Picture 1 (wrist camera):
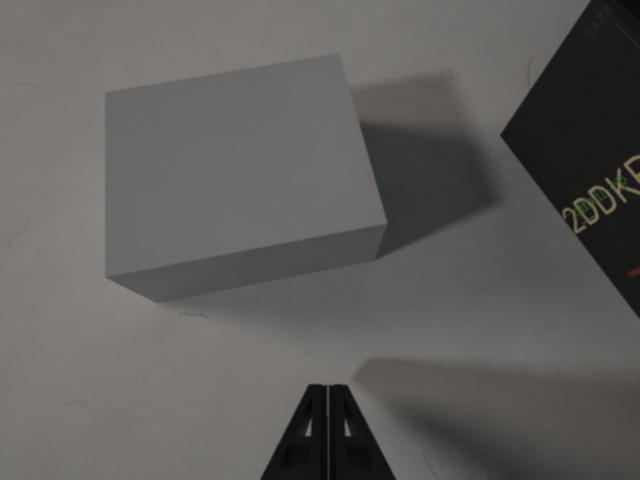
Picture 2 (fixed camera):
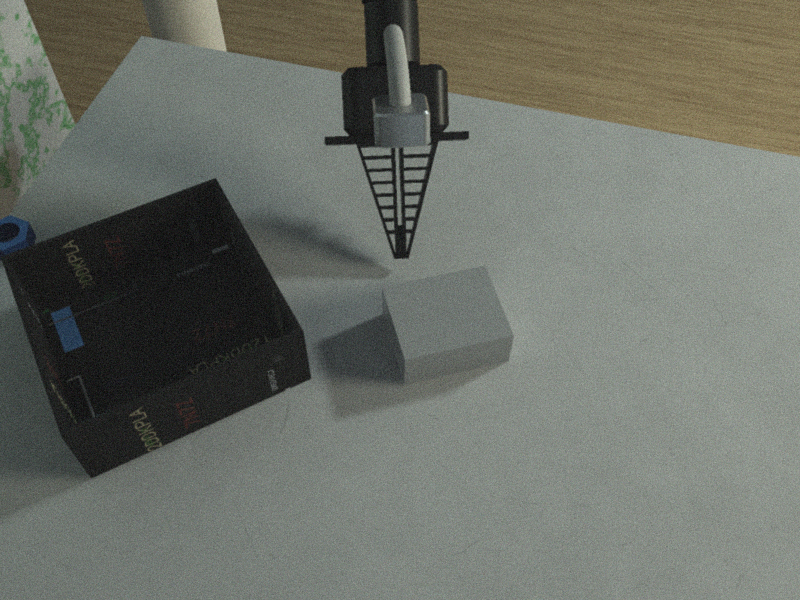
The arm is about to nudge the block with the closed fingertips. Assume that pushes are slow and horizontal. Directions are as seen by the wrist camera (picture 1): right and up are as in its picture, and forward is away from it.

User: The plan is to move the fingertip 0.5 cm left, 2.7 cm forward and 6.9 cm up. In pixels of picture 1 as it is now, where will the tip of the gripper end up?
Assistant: (311, 174)

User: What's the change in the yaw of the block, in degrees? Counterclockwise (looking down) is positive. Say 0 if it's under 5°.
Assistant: 28
